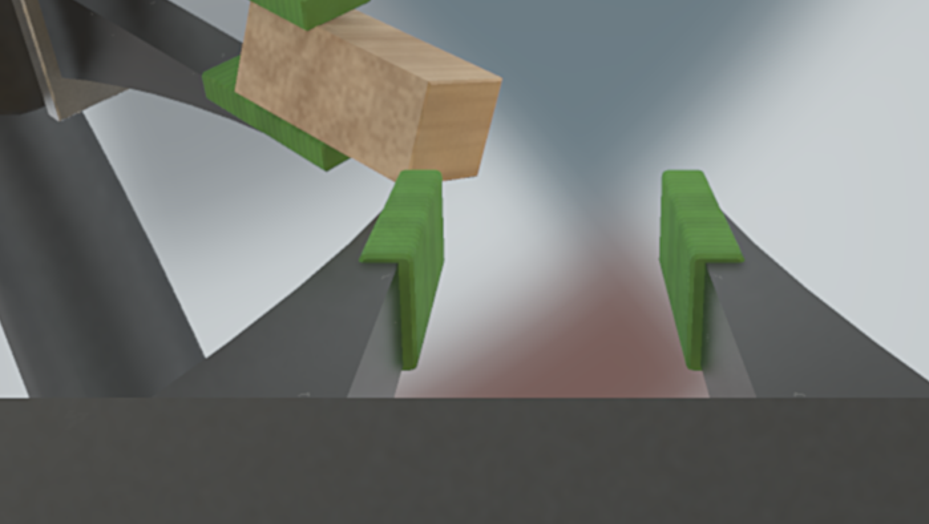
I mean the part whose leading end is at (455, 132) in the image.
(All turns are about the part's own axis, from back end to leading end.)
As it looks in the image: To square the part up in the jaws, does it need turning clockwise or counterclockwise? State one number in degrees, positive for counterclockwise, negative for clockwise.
23
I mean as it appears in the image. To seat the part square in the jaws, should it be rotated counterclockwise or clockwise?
counterclockwise
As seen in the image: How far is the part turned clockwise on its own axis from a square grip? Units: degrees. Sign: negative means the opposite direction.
23
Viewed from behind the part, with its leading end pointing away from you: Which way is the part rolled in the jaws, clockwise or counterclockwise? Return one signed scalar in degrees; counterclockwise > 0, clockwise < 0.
23
